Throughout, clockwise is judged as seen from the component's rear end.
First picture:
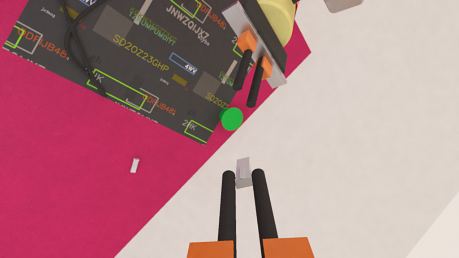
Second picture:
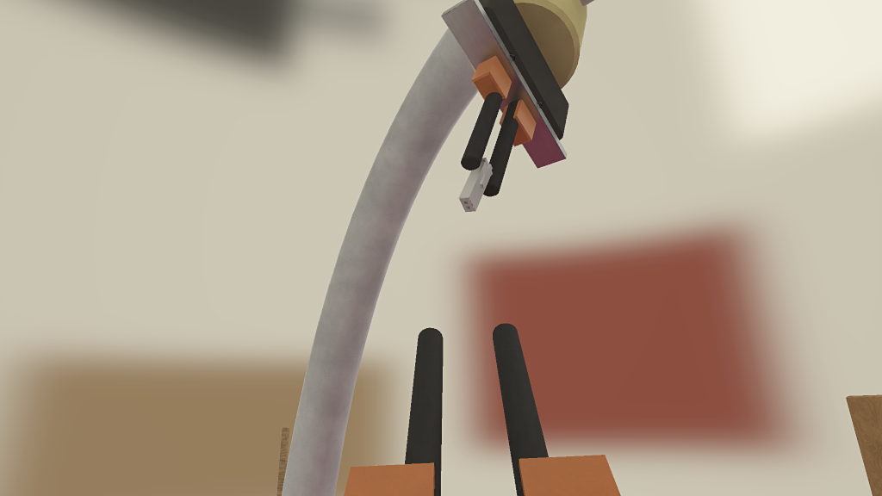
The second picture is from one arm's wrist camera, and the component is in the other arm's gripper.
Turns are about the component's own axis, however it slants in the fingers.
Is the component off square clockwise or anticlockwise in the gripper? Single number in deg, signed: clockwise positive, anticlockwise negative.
-11.6

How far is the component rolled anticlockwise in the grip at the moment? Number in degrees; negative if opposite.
11.6

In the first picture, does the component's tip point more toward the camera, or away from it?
away
